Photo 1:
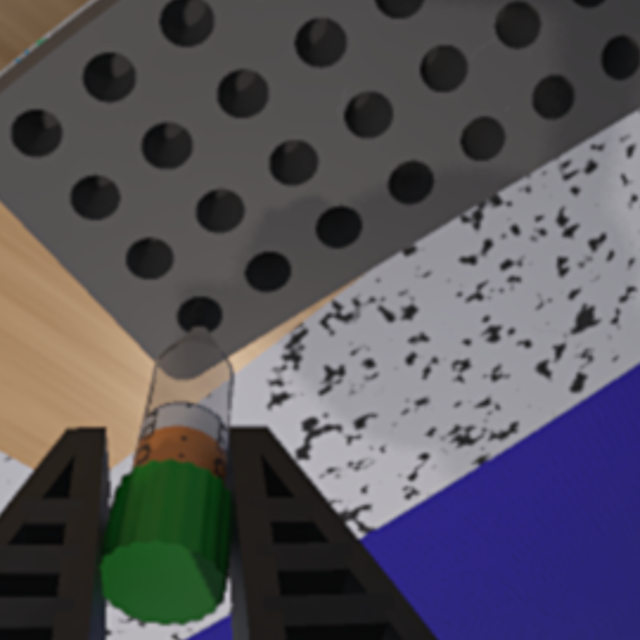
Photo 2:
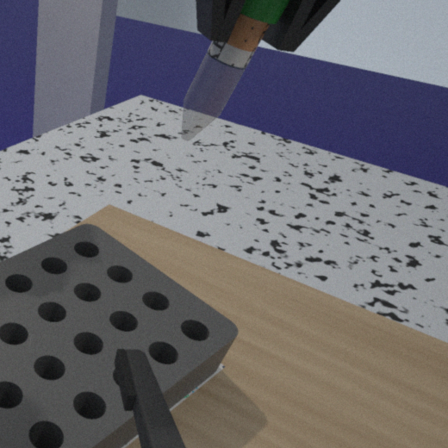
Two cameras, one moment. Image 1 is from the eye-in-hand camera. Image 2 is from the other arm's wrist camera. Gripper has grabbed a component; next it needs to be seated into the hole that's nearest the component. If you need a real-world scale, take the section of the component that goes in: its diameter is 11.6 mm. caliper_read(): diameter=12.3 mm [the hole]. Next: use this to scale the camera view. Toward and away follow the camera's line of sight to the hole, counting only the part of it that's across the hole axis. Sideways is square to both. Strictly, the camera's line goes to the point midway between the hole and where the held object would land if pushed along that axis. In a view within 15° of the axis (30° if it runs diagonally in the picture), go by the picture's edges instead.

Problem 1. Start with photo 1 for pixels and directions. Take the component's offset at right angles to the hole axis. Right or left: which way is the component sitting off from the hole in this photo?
right

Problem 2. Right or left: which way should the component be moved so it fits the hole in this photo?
left

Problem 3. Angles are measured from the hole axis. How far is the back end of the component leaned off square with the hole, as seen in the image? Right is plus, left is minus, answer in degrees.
-10°

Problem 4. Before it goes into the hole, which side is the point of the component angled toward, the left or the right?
It's angled toward the right.
